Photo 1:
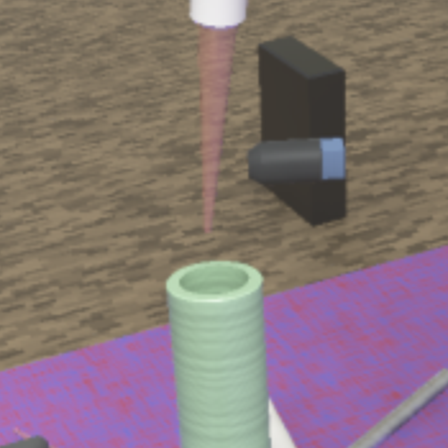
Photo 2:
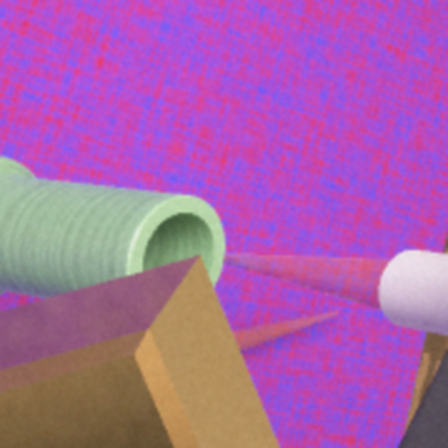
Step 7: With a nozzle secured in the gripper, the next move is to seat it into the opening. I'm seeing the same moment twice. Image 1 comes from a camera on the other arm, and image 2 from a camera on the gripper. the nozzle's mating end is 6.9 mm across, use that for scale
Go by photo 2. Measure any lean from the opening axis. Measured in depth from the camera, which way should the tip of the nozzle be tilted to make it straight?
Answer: Toward the camera
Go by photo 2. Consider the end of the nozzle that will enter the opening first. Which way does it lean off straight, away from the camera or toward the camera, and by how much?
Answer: Away from the camera, 12°
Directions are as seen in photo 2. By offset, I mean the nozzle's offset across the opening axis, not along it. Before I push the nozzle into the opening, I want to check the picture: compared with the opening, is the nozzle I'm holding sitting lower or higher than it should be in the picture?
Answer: higher
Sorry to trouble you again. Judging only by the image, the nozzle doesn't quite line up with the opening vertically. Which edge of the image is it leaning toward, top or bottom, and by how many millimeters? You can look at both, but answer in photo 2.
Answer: Top, 1 mm
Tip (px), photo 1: (207, 231)
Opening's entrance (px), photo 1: (214, 279)
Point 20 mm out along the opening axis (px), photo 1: (207, 182)
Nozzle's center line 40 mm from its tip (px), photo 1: (216, 33)
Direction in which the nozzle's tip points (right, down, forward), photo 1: [-0.04, 0.79, 0.62]
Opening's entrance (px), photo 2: (179, 257)
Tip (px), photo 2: (226, 258)
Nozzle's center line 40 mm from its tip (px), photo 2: (393, 285)
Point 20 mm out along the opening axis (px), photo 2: (273, 271)
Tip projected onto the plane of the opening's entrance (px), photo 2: (179, 251)
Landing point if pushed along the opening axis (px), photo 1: (211, 281)
